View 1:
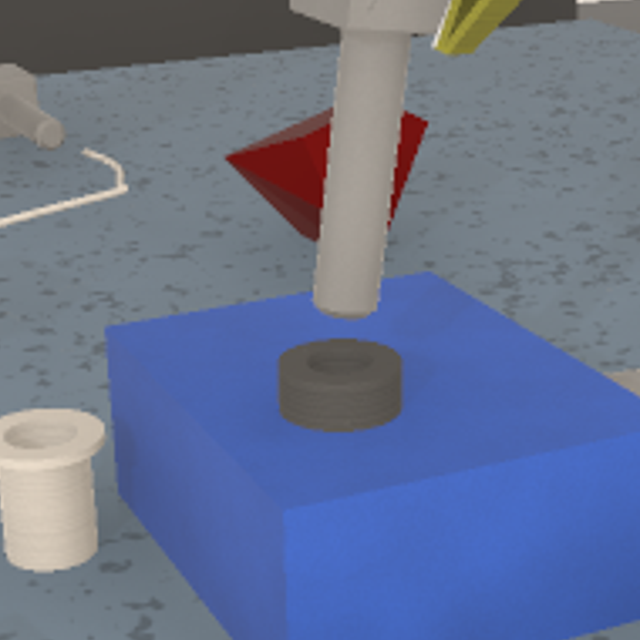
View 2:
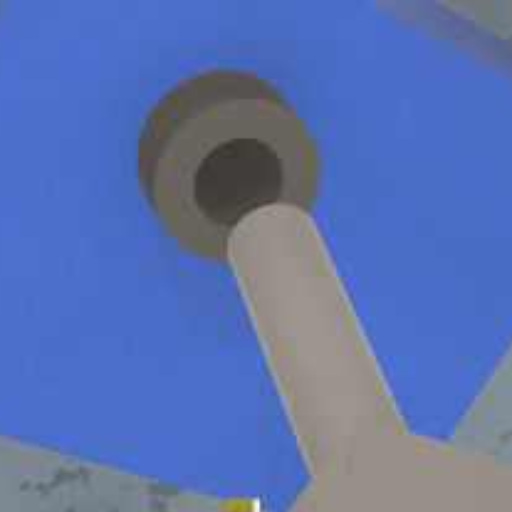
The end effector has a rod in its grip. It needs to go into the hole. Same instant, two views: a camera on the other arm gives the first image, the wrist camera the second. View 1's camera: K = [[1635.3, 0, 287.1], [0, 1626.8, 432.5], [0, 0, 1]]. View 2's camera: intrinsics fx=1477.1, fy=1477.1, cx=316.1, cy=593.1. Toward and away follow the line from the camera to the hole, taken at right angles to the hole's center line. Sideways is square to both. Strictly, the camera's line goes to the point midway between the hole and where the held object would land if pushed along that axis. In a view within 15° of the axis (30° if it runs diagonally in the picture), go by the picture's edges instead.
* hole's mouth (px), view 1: (339, 360)
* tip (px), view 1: (343, 312)
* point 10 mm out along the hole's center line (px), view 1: (338, 305)
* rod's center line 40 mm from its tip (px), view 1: (371, 76)
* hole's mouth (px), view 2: (239, 183)
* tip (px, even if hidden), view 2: (269, 236)
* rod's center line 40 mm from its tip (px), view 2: (362, 461)
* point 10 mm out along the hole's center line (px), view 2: (264, 220)
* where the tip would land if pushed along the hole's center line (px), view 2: (251, 209)
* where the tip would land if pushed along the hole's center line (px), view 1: (344, 352)
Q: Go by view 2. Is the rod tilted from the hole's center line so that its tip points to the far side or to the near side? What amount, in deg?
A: near side, 3.8°
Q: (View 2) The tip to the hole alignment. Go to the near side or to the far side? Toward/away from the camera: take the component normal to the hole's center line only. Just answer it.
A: near side
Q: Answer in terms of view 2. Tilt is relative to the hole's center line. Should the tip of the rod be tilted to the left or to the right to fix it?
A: The tip should be tilted to the left.
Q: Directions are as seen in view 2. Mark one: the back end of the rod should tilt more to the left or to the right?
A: right
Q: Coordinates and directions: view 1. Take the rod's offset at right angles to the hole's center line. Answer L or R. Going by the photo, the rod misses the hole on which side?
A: R
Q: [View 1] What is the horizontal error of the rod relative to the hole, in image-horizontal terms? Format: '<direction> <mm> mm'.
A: right 0.8 mm
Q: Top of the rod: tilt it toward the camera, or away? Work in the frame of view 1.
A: Toward
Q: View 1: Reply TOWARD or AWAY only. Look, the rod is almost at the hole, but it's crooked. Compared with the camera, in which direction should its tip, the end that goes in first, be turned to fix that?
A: AWAY
